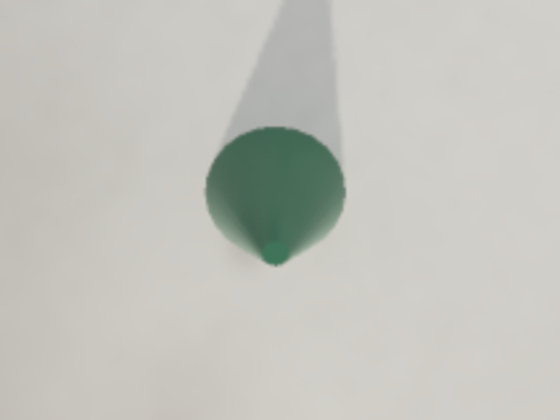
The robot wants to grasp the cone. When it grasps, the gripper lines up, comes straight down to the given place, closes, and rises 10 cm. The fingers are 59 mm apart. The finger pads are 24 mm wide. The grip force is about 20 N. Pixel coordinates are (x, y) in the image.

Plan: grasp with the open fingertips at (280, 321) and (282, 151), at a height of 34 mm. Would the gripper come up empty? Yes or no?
No
